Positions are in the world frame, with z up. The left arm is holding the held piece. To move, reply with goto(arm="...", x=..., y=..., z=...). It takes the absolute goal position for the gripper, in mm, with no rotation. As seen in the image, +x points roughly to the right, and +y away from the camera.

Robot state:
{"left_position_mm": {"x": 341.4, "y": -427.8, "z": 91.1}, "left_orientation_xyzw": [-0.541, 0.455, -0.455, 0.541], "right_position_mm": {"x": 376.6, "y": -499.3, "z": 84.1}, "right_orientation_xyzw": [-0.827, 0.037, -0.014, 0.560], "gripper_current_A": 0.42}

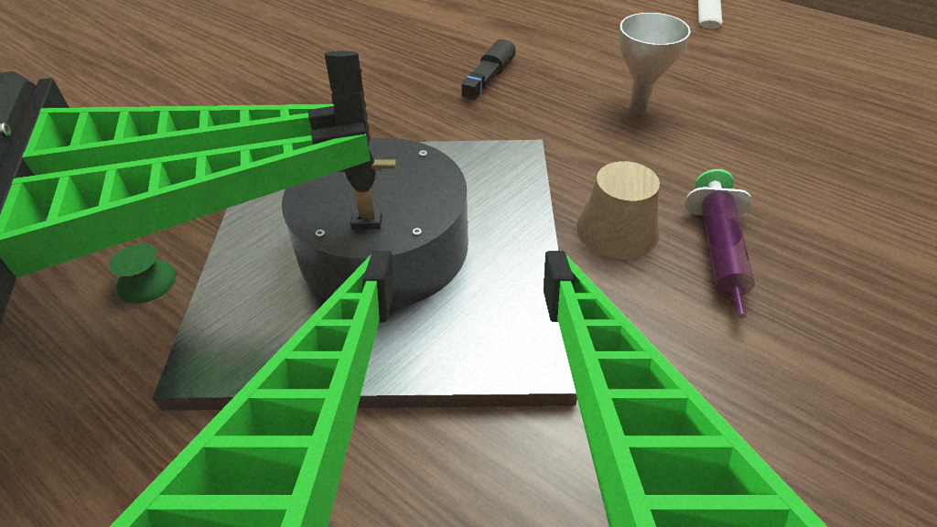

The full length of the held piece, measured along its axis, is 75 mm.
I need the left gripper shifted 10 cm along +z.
goto(arm="left", x=341.4, y=-427.8, z=191.1)
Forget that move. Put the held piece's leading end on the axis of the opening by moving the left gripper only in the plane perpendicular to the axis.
goto(arm="left", x=340.6, y=-426.7, z=91.1)
